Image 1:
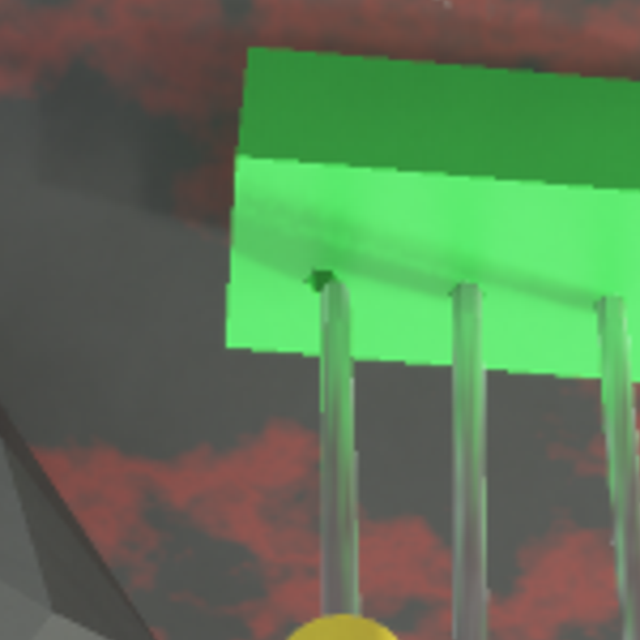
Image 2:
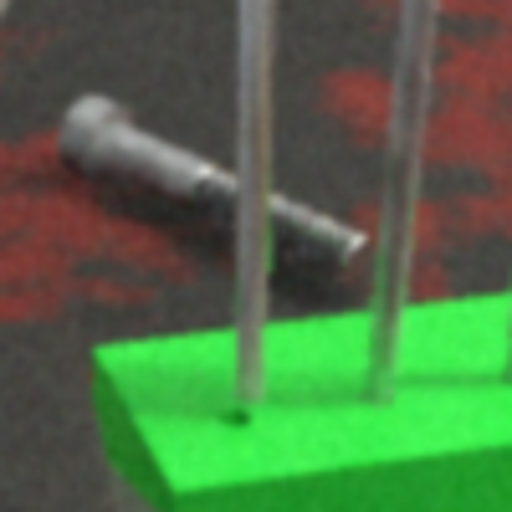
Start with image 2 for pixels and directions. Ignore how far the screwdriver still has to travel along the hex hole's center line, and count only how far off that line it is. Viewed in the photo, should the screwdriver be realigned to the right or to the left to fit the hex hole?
Left

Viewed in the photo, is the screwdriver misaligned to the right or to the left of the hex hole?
Right

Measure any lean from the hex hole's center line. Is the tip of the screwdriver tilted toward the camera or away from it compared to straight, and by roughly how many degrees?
Toward the camera, 11°

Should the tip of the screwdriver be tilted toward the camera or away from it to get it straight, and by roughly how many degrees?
Away from the camera, 11°

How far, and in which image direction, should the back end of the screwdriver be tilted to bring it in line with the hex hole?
3° to the right

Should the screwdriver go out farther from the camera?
No
